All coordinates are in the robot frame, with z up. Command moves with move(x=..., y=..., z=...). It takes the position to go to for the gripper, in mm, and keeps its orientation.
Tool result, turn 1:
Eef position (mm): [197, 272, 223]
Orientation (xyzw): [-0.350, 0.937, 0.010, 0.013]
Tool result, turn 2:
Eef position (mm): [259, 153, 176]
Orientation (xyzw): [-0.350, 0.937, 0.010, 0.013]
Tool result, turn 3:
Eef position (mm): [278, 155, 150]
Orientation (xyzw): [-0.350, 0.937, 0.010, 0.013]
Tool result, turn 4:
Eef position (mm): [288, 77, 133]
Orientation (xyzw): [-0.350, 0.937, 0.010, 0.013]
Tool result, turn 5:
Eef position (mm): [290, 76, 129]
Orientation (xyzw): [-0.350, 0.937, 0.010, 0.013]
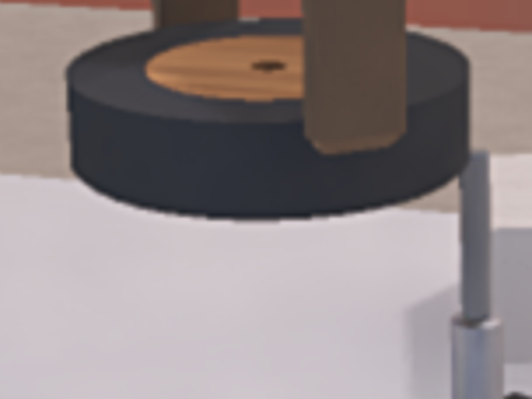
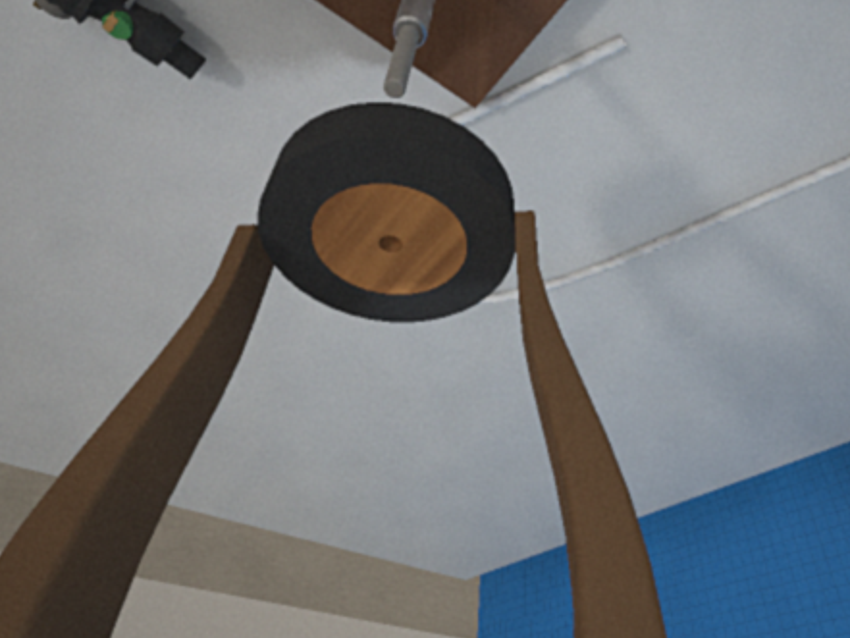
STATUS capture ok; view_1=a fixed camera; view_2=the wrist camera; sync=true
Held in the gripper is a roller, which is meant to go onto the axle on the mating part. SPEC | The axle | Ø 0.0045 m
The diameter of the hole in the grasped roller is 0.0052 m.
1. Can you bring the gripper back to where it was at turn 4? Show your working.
Now at [290, 76, 129]
Move by [-2, 1, 4]
x: 290 - 2 = 288
y: 76 + 1 = 77
z: 129 + 4 = 133
=> move(x=288, y=77, z=133)
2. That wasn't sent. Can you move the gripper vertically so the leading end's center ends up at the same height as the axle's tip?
move(x=290, y=76, z=127)
